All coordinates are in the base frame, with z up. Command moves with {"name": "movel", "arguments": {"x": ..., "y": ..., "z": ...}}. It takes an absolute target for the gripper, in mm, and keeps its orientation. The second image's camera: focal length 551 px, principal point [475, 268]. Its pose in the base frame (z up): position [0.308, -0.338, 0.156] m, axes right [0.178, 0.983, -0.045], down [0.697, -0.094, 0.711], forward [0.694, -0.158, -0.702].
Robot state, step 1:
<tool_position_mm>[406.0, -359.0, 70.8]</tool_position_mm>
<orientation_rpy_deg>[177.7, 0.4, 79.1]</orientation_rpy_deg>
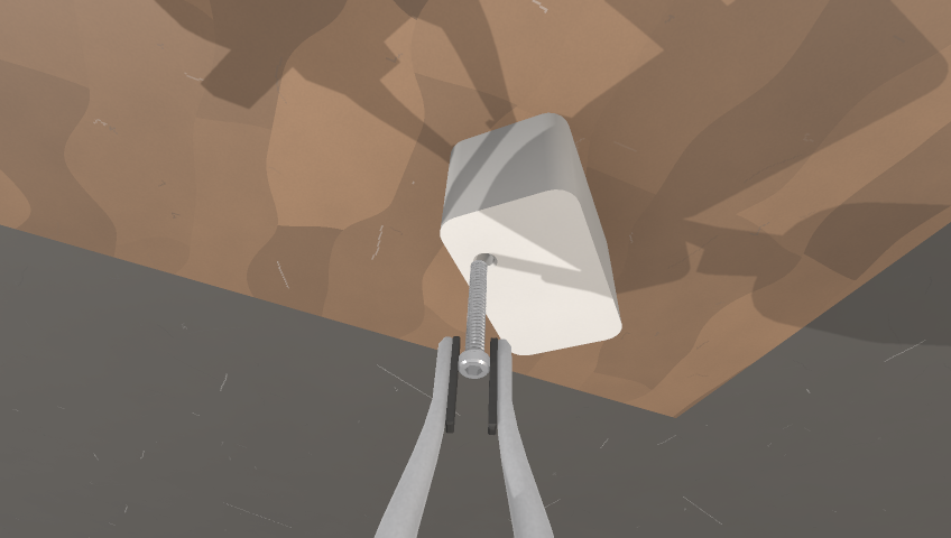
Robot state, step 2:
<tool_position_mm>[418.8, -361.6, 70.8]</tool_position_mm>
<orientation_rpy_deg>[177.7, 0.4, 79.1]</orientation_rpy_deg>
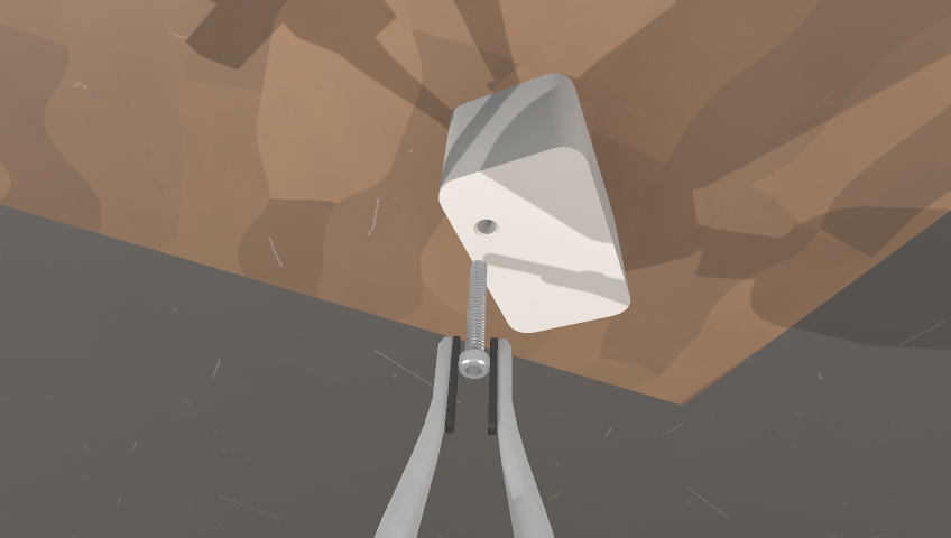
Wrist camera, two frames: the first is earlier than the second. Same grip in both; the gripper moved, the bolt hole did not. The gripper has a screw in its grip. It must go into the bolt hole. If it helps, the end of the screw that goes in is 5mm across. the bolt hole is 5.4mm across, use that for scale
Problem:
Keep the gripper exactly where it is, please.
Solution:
{"name": "movel", "arguments": {"x": 418.8, "y": -361.6, "z": 70.8}}

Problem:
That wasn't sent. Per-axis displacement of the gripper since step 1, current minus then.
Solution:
[12.8, -2.6, 0.0]

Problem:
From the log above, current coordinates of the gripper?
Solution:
[418.8, -361.6, 70.8]

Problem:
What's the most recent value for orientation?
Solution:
[177.7, 0.4, 79.1]
